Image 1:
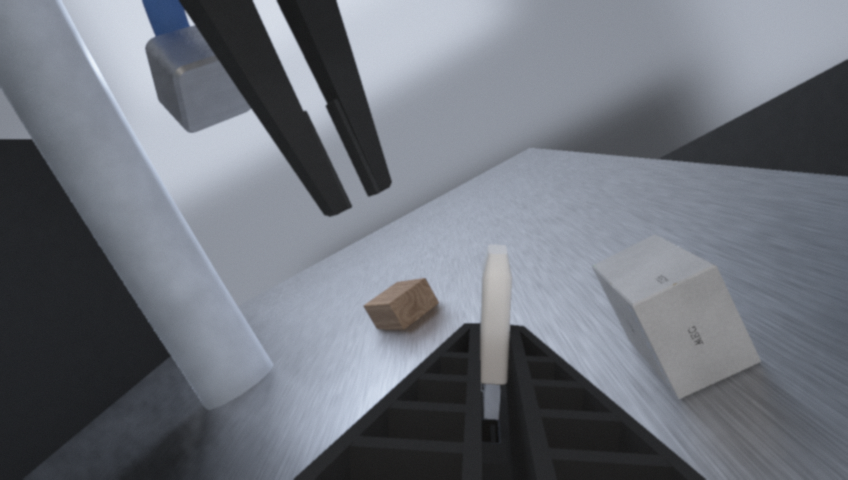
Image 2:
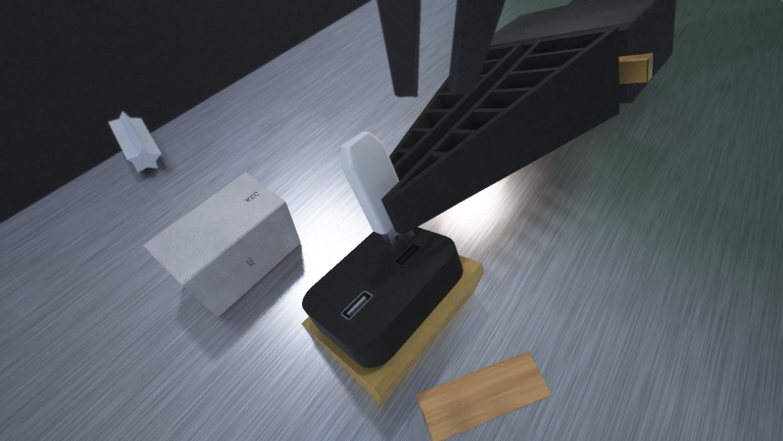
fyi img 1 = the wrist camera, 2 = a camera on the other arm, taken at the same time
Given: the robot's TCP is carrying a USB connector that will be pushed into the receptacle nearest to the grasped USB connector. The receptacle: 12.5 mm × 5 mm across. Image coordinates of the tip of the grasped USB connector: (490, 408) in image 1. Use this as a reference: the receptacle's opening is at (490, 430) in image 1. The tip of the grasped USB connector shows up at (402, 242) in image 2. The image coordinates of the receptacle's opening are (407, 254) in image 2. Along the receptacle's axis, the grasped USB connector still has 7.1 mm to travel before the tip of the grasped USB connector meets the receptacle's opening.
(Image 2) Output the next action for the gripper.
It's lined up and straight, so guide it straight in.
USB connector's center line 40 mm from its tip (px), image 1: (496, 279)
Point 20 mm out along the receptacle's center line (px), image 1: (492, 369)
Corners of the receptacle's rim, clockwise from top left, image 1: (481, 419), (497, 420), (499, 443), (481, 442)
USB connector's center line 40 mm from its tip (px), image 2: (365, 161)
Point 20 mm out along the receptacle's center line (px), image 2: (391, 218)
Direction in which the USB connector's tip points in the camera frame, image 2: [0.35, 0.77, 0.54]
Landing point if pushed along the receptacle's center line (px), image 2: (407, 254)
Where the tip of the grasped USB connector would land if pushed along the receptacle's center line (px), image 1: (490, 430)
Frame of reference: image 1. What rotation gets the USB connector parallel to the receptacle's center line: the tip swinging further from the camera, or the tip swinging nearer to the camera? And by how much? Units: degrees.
0°
